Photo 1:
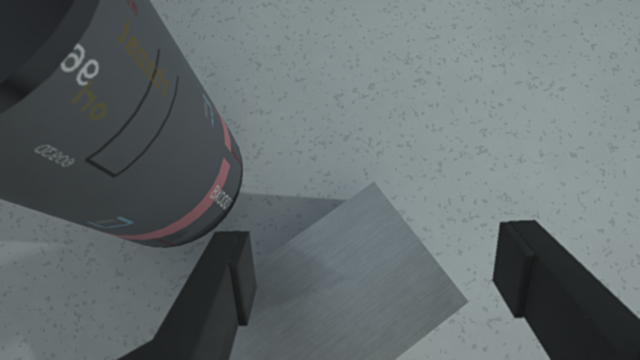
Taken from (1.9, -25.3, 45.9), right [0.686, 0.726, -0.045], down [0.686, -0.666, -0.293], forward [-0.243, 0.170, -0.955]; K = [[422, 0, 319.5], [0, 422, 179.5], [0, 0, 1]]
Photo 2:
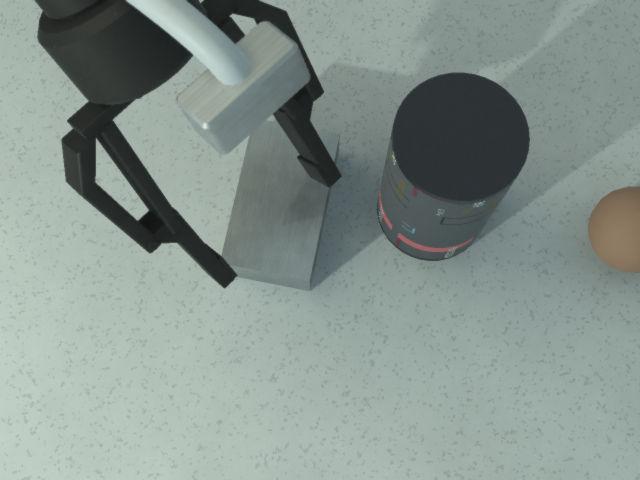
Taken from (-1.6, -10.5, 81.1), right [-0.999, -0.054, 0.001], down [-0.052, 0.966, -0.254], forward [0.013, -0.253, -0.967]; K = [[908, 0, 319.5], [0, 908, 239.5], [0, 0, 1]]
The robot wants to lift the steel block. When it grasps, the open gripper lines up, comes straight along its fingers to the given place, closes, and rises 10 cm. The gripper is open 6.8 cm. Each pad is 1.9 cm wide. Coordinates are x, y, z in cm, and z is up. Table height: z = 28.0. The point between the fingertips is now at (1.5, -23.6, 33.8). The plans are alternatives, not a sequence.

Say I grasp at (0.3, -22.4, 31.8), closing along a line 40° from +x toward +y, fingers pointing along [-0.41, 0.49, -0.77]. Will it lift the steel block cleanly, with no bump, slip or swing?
No

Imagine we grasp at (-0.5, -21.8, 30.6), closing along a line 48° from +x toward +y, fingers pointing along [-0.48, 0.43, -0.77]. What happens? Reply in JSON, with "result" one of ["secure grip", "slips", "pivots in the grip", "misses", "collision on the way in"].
{"result": "slips"}

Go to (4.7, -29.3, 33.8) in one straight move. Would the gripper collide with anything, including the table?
No

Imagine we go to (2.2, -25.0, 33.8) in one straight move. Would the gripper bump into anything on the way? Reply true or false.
false

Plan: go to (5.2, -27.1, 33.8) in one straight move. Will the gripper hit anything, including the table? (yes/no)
no
